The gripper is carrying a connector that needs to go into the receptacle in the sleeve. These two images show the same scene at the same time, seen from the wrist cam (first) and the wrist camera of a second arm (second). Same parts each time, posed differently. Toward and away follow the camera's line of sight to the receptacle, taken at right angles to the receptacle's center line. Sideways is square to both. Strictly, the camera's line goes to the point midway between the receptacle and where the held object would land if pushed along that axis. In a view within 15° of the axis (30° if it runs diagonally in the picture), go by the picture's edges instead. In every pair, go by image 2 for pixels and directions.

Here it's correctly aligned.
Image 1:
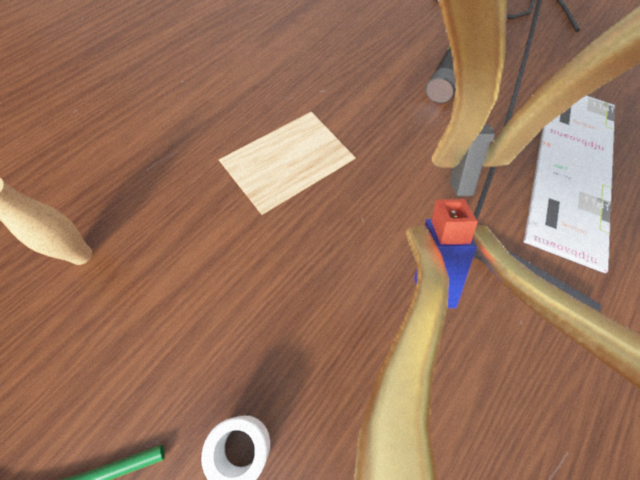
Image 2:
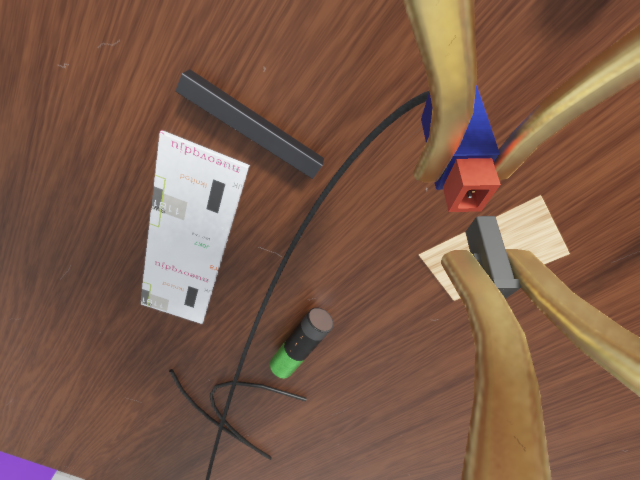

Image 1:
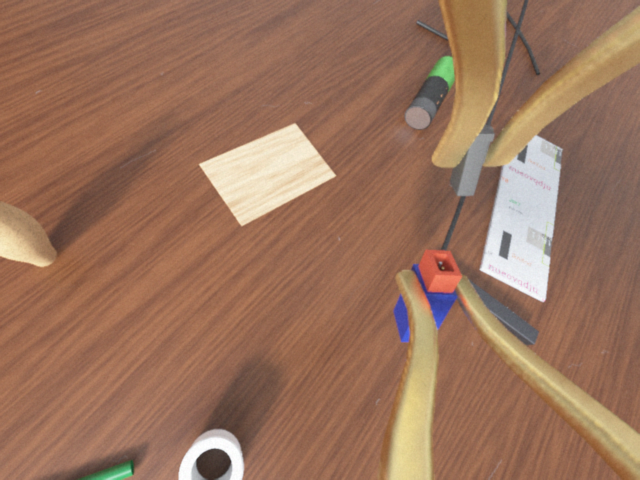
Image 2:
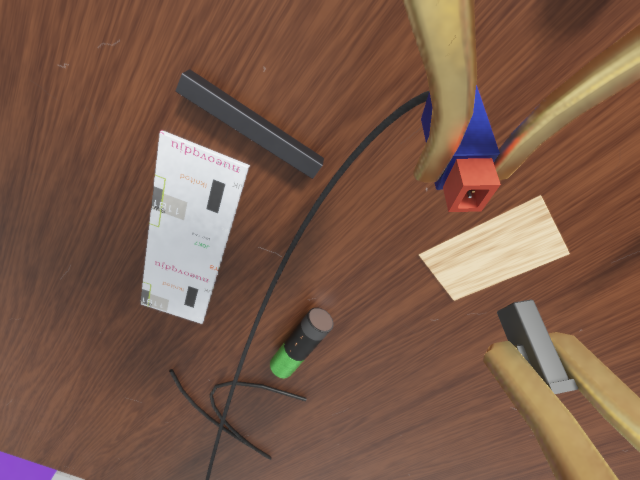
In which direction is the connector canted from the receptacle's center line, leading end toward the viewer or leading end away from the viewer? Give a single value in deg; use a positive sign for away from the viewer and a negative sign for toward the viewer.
-6
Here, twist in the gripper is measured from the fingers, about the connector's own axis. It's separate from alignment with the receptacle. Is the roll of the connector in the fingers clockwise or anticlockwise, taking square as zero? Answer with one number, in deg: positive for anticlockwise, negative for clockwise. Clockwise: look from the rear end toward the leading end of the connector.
0
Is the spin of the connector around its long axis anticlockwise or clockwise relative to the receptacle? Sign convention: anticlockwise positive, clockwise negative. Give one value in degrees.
-3
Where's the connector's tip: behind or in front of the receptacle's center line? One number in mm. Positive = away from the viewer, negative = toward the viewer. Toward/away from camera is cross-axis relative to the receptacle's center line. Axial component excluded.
4.2
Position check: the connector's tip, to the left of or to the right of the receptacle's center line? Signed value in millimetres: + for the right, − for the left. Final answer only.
2.4
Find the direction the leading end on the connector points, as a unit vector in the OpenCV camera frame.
[-0.17, -0.89, 0.43]
